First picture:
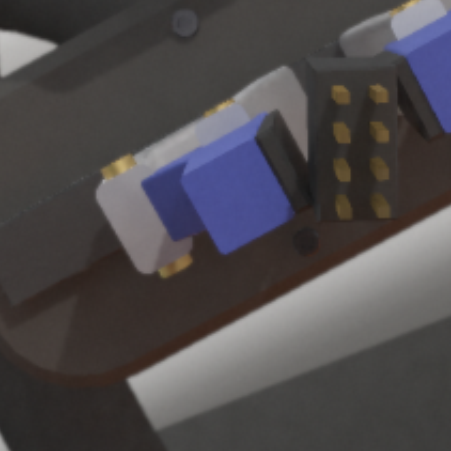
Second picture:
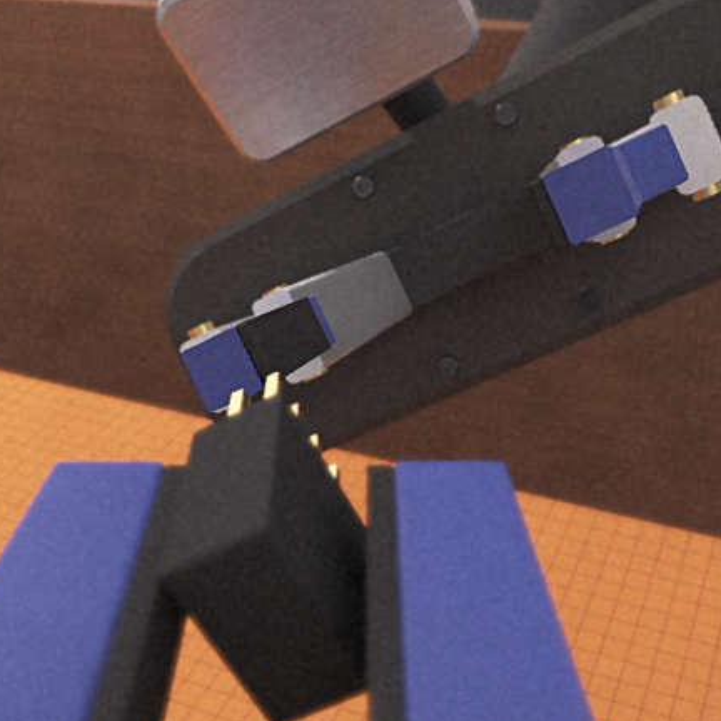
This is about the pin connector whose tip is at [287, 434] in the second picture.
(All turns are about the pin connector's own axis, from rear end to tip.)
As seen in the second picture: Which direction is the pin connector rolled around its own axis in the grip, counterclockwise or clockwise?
Counterclockwise

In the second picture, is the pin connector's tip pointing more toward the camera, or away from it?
Away
